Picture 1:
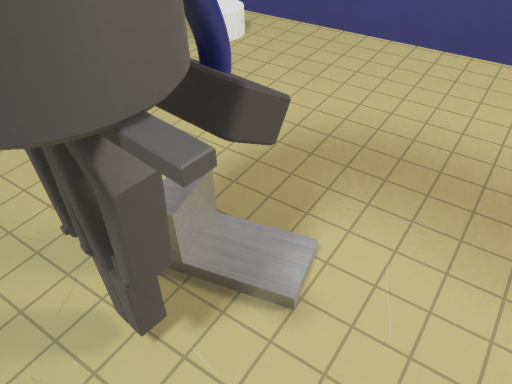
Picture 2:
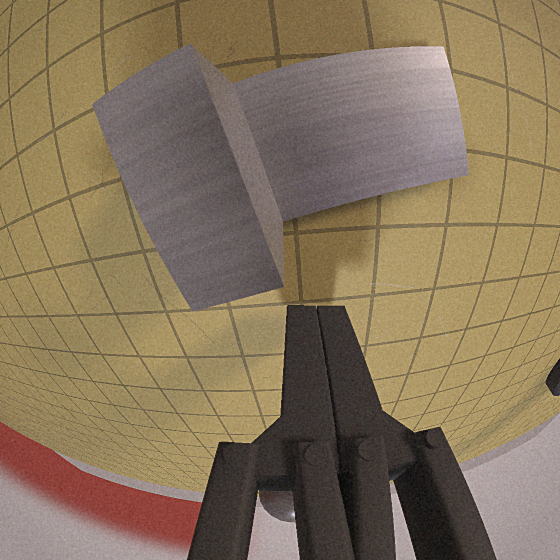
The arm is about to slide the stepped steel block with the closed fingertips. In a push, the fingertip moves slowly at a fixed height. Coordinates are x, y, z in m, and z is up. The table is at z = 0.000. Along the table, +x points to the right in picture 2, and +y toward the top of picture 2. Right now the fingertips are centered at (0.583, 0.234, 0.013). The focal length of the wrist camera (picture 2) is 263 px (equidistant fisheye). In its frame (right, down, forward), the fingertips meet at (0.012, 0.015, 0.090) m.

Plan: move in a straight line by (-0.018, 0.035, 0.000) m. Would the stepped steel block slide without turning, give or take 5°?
No.
